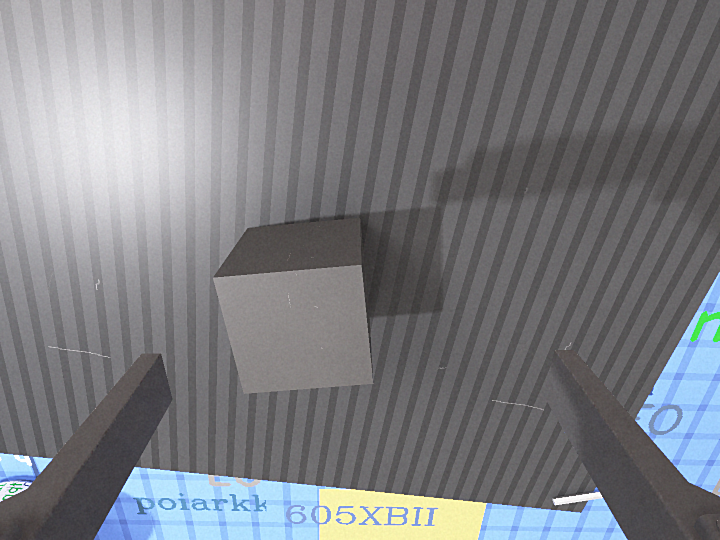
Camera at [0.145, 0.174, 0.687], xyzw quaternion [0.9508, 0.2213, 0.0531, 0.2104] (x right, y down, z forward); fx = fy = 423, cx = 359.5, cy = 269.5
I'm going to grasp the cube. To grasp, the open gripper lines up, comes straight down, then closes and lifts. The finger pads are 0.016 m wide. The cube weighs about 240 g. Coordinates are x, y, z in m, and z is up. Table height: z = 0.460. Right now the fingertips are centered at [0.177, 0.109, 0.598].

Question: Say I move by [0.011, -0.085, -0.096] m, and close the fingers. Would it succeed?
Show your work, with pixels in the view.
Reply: Open fingertips: [214, 381] and [398, 379]
Their height above the table: 0.042 m
Way in: clear.
Between the pads: nothing. They close 0.002 m to the side of it.
Answer: No
